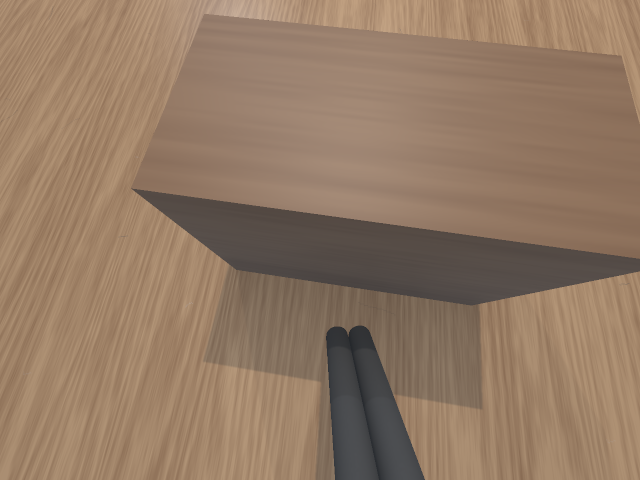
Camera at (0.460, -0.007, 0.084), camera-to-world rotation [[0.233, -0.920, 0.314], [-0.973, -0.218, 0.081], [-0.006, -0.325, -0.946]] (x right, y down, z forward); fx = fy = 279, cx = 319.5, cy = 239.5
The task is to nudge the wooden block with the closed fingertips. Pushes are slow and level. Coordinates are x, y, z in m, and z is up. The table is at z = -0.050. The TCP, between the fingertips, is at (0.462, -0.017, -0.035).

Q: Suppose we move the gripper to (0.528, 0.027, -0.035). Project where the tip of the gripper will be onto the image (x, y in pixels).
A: (287, 177)

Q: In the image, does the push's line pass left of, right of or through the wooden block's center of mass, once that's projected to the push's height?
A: Left of it

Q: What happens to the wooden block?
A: It slides, and turns clockwise by about 40° (seen from above).
